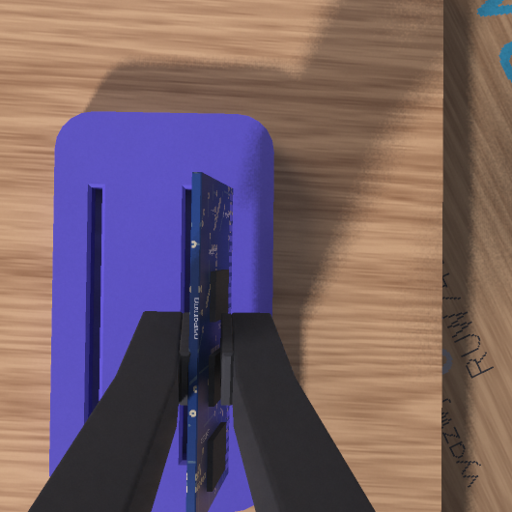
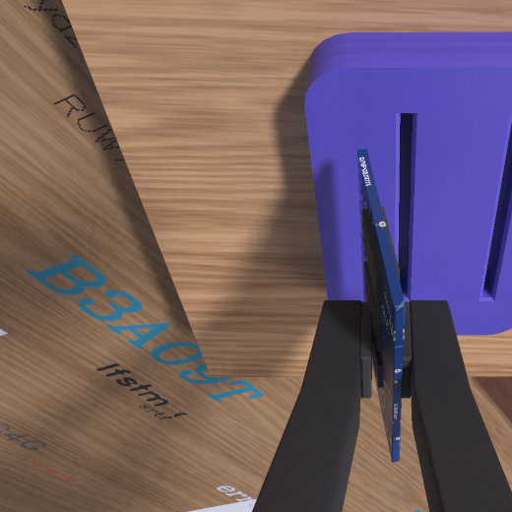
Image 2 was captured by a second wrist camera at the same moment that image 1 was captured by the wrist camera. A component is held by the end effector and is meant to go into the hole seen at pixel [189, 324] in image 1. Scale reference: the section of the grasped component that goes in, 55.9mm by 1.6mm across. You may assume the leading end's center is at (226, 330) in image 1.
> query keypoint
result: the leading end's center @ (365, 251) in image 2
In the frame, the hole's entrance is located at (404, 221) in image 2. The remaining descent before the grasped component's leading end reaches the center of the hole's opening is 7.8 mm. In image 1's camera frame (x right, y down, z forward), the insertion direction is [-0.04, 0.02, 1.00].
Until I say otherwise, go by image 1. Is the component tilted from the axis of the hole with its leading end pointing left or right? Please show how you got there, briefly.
Leading end at (226, 330)
30 mm back along its center line: (196, 350)
If it were straight, that would be at (231, 350)
The difference has a component of 35.7 px left
At about 6.36 px/mm, that's 35.7 / 6.36 = 5.6 mm
Its tail end leans asin(5.6 / 30) = 11° that way, so its leading end points right
=> Right

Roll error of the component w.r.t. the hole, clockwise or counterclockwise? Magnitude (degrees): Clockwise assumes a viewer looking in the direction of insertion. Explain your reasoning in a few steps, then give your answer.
Across its leading end, its midline runs from (224, 468) to (229, 192)
Matched to the hole, that would run from (225, 468) to (228, 192)
So it's rolled about 0°
=> 0°
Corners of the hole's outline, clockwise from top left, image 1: (185, 189), (196, 189), (192, 460), (181, 460)
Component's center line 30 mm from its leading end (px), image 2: (395, 387)
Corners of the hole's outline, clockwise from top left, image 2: (400, 117), (412, 117), (407, 299), (397, 299)
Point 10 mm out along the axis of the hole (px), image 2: (405, 261)
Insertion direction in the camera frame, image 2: [0.00, -0.79, 0.61]
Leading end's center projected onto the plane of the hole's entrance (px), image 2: (366, 220)
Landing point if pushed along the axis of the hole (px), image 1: (225, 325)

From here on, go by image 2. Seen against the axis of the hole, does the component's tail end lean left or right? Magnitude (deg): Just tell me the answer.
Right, 11°

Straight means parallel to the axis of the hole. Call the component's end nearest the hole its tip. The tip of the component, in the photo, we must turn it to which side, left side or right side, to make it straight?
right

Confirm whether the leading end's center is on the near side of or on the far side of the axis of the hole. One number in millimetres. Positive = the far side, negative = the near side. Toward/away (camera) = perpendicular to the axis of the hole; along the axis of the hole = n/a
-0.2
